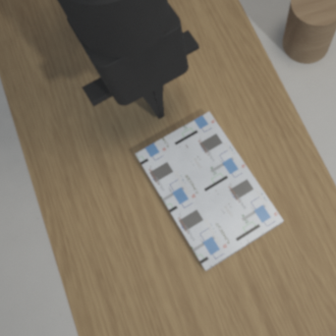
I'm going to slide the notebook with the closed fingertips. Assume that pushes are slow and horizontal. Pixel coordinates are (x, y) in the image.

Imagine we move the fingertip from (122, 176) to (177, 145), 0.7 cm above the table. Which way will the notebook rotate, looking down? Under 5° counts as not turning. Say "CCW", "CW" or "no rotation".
CW
